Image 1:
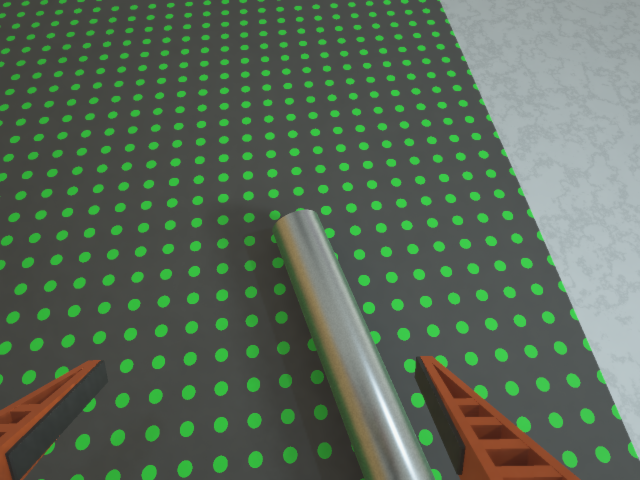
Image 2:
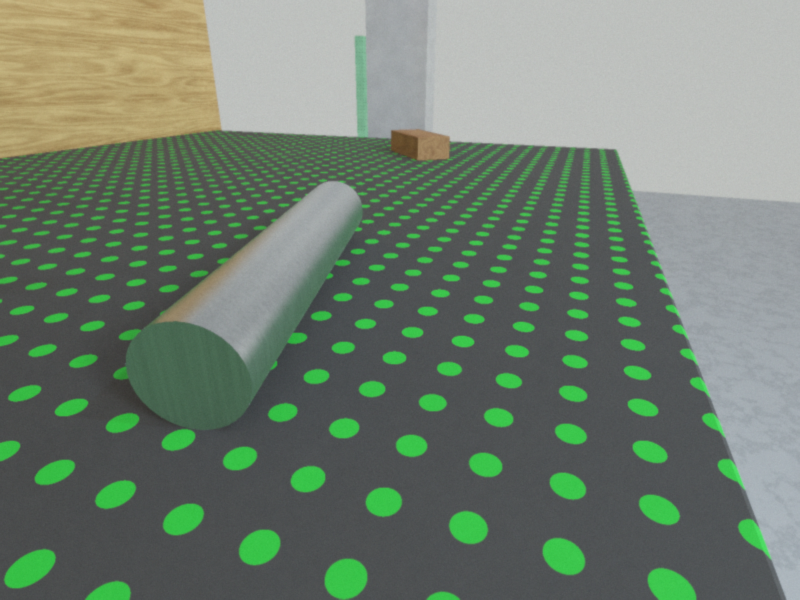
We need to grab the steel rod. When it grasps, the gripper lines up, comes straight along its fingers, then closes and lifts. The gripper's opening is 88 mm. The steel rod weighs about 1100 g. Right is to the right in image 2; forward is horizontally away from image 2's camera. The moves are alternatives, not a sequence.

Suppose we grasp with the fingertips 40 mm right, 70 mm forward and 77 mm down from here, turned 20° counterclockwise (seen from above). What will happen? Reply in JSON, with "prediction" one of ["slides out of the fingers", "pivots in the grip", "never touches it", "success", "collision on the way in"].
{"prediction": "never touches it"}

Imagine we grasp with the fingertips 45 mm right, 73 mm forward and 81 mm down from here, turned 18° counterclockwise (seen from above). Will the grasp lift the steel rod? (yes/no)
no

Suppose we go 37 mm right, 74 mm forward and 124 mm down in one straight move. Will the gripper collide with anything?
Yes.

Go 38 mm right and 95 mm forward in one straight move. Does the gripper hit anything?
No

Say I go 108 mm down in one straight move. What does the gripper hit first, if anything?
The steel rod

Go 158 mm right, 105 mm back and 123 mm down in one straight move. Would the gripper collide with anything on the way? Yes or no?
Yes
